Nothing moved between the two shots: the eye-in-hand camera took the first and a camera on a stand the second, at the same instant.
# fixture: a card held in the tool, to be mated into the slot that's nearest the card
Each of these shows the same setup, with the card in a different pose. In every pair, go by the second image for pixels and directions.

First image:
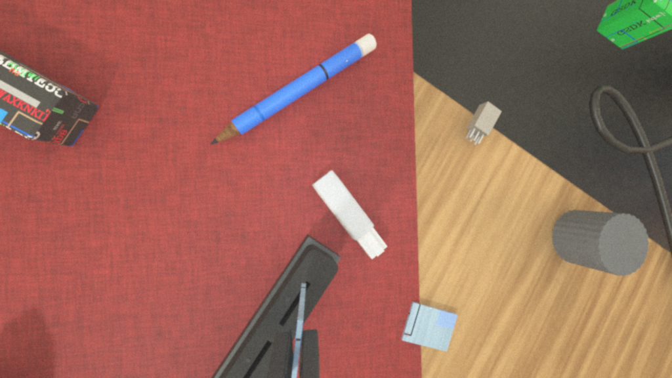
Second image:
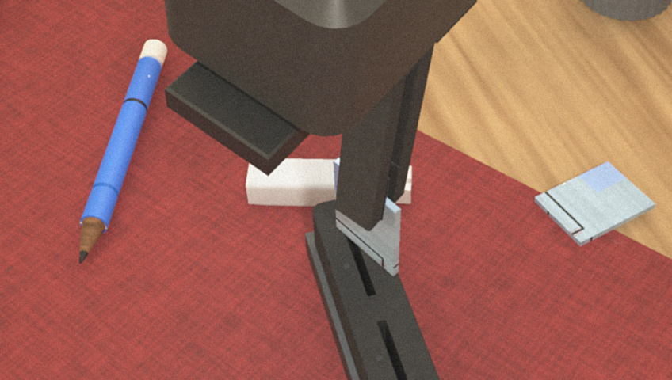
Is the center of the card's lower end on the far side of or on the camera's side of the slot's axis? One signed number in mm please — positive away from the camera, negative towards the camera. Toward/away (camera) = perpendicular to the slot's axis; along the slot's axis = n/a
2.1

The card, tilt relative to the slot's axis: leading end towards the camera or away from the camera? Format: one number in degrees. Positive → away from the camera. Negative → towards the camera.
8

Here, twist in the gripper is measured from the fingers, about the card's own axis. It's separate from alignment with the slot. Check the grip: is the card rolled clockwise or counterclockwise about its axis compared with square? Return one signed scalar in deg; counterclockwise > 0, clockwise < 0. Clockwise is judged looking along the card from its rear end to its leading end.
-10

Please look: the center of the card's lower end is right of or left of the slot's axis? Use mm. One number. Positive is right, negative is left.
2.0

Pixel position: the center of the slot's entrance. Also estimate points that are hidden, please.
(360, 263)

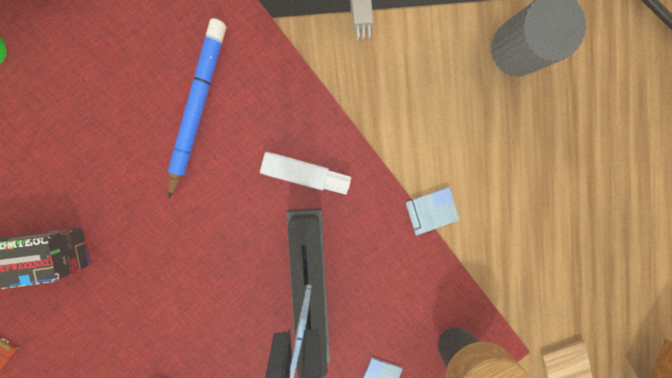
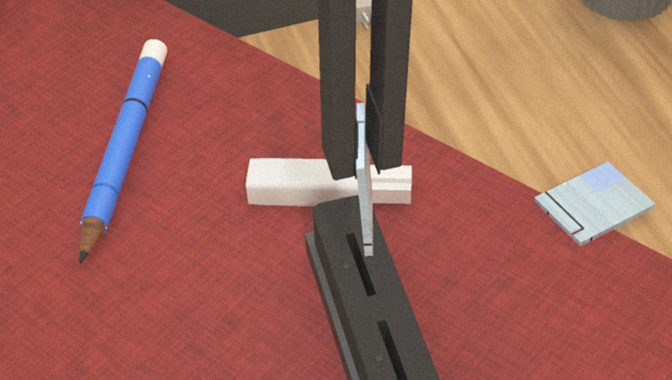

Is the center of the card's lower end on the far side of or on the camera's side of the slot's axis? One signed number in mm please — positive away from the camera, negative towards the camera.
-10.2

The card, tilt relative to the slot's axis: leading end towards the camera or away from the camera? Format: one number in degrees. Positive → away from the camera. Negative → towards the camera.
-1

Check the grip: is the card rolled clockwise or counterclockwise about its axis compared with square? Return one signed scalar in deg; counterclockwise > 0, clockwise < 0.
-16

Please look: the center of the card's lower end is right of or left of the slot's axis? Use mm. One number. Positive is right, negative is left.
2.6

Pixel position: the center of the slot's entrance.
(360, 263)

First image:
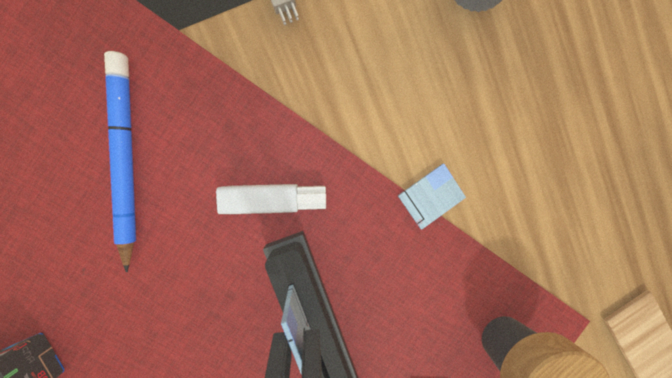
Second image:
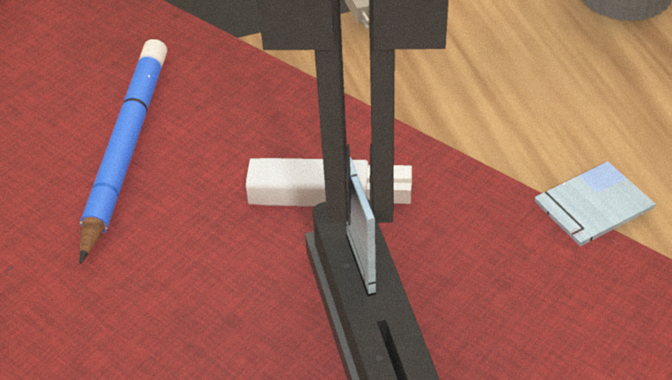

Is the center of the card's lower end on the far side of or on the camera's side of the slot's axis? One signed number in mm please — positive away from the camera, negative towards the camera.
0.0

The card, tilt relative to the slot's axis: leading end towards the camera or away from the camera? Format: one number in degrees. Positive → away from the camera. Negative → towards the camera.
0

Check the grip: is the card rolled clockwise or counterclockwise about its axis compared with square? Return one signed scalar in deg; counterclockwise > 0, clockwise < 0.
17

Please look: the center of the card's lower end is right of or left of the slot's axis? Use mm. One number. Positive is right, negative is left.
0.2

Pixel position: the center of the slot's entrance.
(360, 263)
